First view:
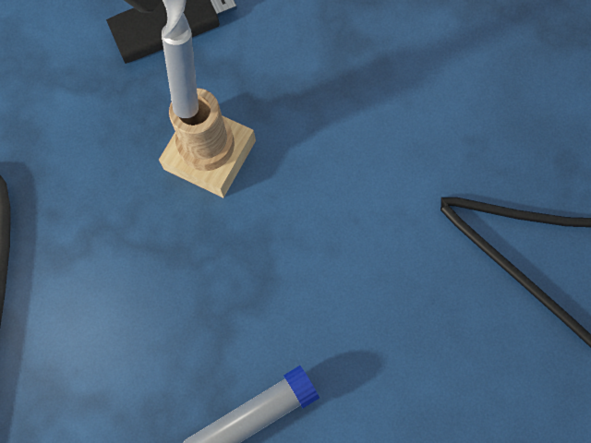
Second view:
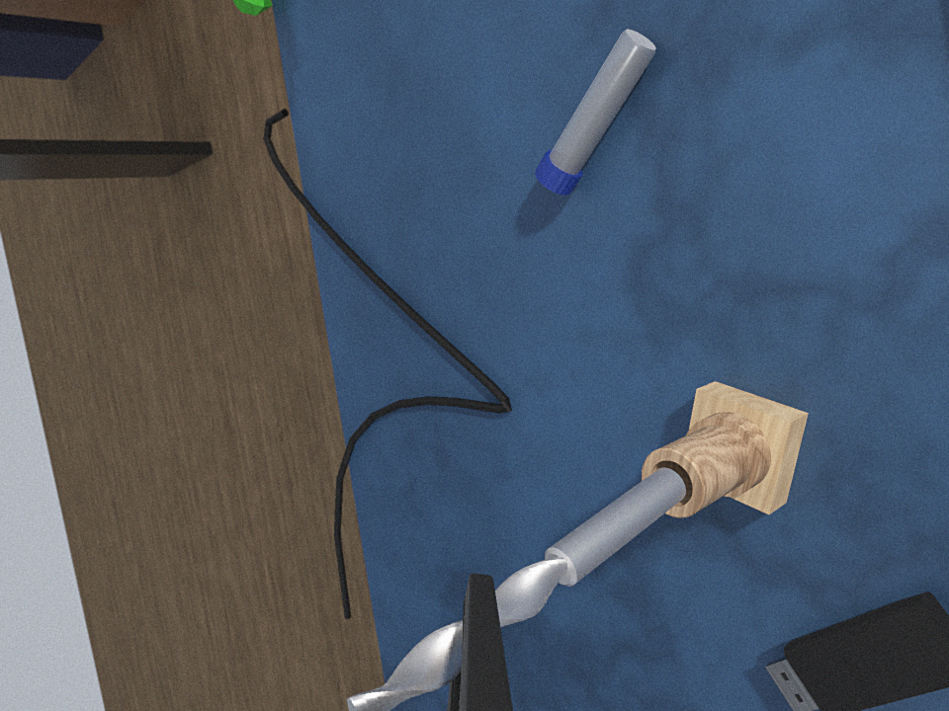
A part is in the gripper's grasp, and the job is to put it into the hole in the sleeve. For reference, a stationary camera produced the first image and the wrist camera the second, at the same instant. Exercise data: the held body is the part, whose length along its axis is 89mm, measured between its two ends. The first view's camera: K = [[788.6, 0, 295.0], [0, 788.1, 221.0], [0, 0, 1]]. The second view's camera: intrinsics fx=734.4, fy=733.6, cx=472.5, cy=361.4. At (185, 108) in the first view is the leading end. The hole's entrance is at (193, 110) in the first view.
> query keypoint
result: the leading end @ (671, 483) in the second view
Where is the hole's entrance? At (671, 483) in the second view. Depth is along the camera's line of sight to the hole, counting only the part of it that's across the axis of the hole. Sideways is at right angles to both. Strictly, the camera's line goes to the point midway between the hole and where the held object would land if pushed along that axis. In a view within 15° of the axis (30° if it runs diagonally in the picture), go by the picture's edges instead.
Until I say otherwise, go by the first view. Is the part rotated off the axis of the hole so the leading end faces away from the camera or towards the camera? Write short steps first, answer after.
If it were straight, the part would be seen about 28° from end-on
It's seen about 34° from end-on
Its back end leans 34 - 28 = 6° away from the camera, so its leading end points towards the camera
Answer: towards
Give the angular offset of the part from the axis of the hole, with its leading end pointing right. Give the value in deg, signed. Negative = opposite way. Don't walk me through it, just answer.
-8
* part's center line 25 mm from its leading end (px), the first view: (180, 63)
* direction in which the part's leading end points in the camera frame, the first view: [-0.05, 0.44, 0.90]
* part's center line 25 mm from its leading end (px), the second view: (604, 533)
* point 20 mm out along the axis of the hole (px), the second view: (621, 510)
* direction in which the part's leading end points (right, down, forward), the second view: [0.73, -0.34, 0.59]
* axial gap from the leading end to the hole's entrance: 2.8 mm
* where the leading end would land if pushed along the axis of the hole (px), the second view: (678, 479)
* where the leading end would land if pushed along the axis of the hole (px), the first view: (187, 112)
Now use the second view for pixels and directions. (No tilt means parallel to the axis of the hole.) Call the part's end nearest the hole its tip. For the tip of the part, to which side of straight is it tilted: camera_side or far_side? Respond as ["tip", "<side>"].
["tip", "camera_side"]
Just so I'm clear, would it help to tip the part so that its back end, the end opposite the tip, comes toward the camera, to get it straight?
Yes
